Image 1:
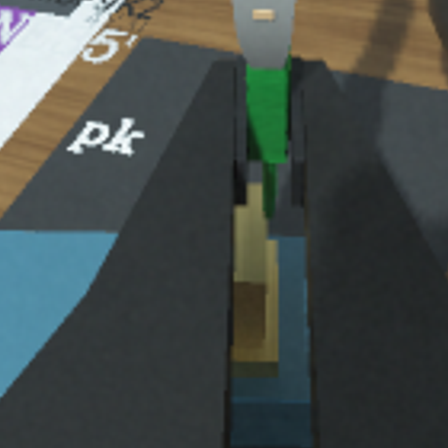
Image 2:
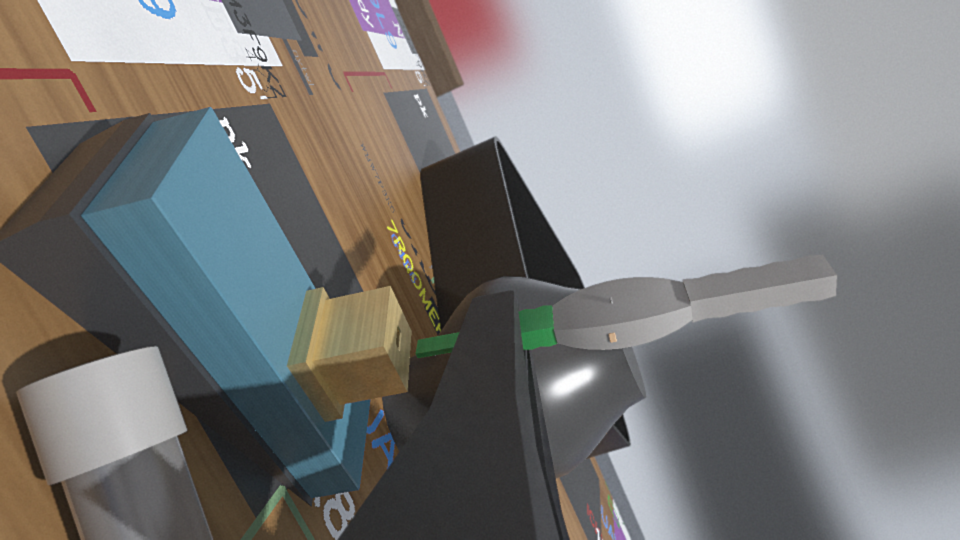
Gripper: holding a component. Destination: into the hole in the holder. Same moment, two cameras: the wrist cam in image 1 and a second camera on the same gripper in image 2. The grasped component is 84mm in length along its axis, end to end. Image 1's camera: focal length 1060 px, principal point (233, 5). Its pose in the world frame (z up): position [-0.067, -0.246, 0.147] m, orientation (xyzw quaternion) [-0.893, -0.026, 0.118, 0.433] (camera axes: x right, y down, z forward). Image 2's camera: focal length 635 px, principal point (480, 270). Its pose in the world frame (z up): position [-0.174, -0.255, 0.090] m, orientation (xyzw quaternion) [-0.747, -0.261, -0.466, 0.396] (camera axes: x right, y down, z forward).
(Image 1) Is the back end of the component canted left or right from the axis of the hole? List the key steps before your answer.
Tip at (269, 206)
30 mm back along its center line: (268, 49)
If it were straight, that would be at (275, 39)
The difference has a component of 7.0 px left
At about 8.24 px/mm, that's 7.0 / 8.24 = 0.8 mm
Its back end leans asin(0.8 / 30) = 2° that way, so its tip points right
So: left
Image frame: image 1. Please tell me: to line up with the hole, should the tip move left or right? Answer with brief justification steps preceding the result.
Tip at (269, 206), hole at (215, 230)
Gap along the axis ≈ 1.6 mm
Pushed straight in, it lands at (269, 213)
Its miss has a component of 54.2 px right
Scale that way ≈ 7.19 px/mm
Offset = 54.2 / 7.19 = 7.5 mm
So: left
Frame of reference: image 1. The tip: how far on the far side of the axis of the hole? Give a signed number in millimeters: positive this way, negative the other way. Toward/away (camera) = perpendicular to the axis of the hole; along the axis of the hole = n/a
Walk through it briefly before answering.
Image 1: tip at (269, 206), hole at (215, 230)
Image 2: tip at (417, 348), hole at (398, 338)
Let g be the gap along the axis, d the offset away from image 1's camera, and s the offset to the right in image 1
s ≈ 7.5 mm
In image 1 it looks 3.2 mm out along the axis: 0.65 g + 0.76 d - 0.03 s = 3.2
In image 2 it looks 3.6 mm out along the axis: 0.96 g + 0.2 d + 0.19 s = 3.6
Solving: g = 1.6 mm, d = 3.1 mm
So: 3.1
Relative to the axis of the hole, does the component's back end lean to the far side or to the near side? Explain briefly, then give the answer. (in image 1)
If it were straight, the component would be seen about 42° from end-on
It's seen about 38° from end-on
Its back end leans 42 - 38 = 4° to the near side, so its tip points to the far side
So: near side
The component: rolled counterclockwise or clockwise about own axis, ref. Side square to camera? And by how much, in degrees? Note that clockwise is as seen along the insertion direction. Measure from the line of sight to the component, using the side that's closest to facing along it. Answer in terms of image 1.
Unclear from this view: somewhere between 26 deg clockwise and 3 deg counterclockwise. I'd look again from closer, or from another side.
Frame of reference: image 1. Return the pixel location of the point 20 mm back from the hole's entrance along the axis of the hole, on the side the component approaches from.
(214, 125)
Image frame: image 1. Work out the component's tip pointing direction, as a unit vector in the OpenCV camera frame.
[0.03, 0.75, 0.66]
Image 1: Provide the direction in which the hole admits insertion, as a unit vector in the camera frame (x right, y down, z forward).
[0.00, 0.79, 0.61]
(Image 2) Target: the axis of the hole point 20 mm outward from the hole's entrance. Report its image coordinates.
(492, 318)
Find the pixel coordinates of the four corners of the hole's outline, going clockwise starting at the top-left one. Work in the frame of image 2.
(397, 325), (401, 332), (399, 350), (396, 343)
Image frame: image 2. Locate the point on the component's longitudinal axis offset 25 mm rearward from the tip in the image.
(529, 328)
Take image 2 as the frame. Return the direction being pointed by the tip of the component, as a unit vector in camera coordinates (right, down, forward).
[-0.96, 0.19, 0.20]
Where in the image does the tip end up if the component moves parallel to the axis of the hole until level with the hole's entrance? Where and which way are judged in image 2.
(410, 350)
